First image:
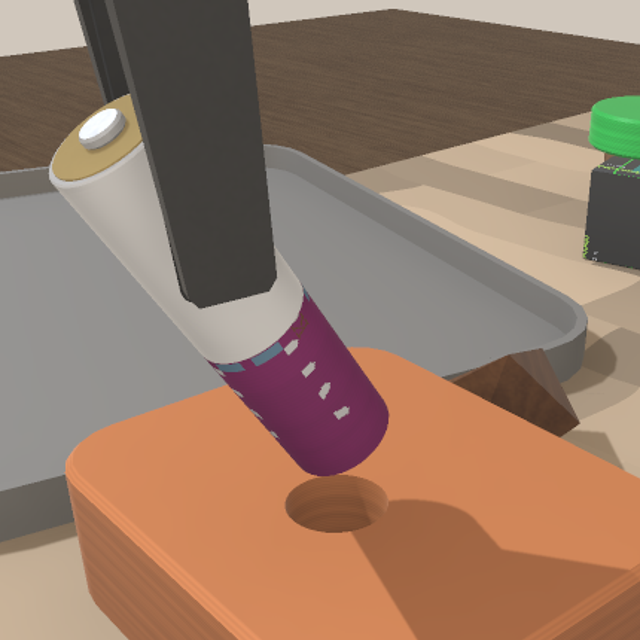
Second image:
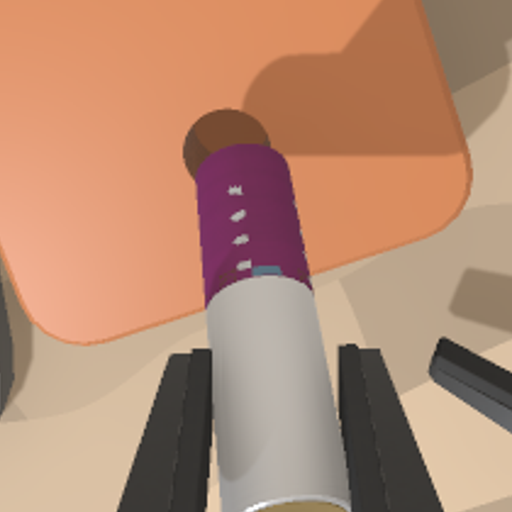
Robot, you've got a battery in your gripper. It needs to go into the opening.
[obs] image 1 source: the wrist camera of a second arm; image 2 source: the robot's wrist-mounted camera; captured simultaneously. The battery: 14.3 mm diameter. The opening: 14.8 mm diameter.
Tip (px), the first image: (341, 433)
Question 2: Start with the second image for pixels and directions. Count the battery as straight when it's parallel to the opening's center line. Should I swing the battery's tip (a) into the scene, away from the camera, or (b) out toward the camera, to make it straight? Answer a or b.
a
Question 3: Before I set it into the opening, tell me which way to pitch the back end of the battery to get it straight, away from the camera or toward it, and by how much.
Toward the camera by 29.9°
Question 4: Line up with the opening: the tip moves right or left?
Left
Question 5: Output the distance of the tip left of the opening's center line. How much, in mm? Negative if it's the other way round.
-2.8
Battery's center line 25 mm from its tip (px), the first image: (242, 306)
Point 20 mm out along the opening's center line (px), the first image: (332, 377)
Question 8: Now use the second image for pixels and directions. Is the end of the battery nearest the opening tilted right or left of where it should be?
left
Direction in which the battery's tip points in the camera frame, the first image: [0.41, 0.58, 0.70]
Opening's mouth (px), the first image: (336, 502)
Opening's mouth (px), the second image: (227, 152)
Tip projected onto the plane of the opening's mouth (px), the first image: (344, 512)
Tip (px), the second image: (242, 174)
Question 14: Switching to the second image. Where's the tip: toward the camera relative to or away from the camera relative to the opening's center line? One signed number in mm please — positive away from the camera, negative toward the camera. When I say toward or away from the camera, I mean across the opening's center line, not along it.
-0.5
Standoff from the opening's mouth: 12.8 mm
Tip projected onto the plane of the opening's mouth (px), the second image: (244, 151)
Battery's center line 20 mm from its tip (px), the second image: (257, 287)
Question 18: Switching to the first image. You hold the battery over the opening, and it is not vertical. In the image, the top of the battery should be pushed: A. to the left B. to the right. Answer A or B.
B
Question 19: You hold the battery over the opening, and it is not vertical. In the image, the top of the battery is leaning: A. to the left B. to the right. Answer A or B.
A
